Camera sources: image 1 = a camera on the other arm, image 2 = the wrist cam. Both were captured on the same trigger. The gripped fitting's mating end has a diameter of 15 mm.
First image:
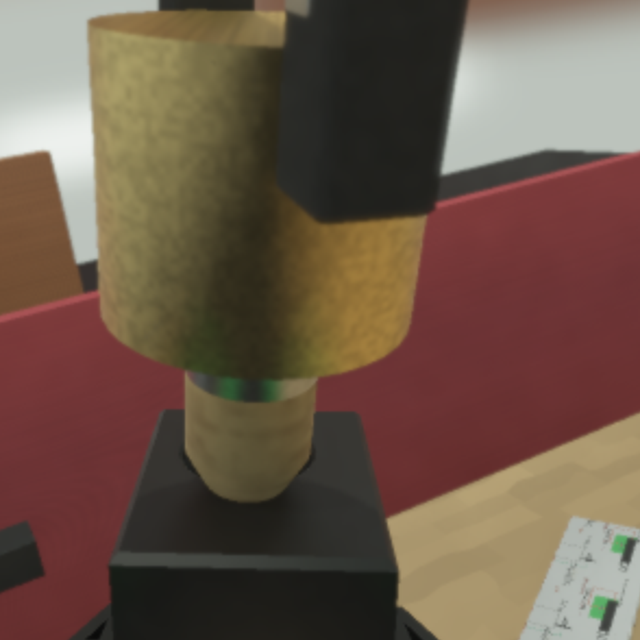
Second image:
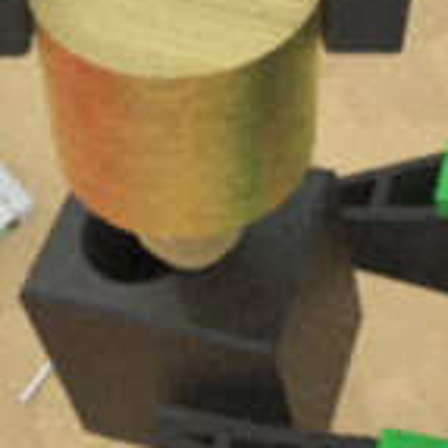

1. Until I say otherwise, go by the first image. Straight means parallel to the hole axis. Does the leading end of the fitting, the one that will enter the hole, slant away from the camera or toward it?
away
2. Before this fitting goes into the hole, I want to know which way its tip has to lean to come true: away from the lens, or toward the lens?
Toward the lens
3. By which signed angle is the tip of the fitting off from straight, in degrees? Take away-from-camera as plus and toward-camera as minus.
+8°
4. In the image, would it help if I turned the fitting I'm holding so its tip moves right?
Yes
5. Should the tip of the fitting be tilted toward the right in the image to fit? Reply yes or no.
yes
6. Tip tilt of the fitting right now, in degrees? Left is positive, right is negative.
+3°
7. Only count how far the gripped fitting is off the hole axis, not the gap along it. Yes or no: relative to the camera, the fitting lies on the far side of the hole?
No
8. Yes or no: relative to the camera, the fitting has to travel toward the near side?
No
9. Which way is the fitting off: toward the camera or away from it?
Toward the camera, 7.7 mm.
